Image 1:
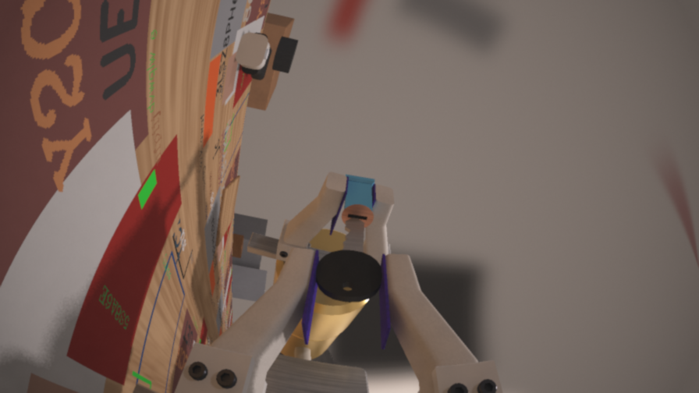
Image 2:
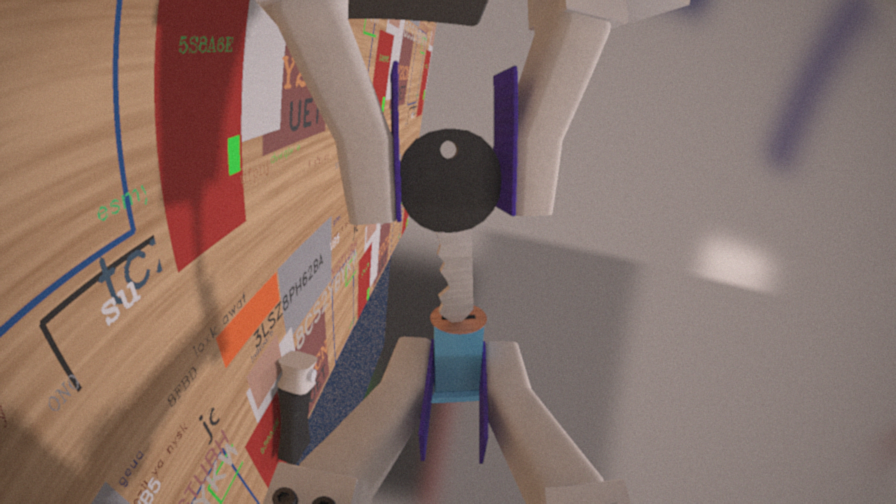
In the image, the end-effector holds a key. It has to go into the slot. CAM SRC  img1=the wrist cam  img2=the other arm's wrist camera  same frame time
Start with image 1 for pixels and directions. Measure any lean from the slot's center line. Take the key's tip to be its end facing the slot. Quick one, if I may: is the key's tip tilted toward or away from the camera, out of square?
Away
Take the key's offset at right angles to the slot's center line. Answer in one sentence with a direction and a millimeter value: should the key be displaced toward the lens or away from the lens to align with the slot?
It should be displaced 1.5 mm toward the lens.
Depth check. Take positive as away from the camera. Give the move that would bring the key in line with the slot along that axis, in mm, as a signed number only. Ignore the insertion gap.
-1.5
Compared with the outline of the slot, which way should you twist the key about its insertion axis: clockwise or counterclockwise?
Twist it clockwise.
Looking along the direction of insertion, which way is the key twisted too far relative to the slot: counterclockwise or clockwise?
counterclockwise
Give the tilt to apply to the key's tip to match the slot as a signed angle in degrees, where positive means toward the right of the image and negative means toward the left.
-2°
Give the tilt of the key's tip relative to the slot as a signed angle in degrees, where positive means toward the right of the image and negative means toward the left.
+2°
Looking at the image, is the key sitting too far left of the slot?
Yes
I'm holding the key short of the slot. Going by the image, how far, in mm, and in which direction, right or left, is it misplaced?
1.1 mm, left
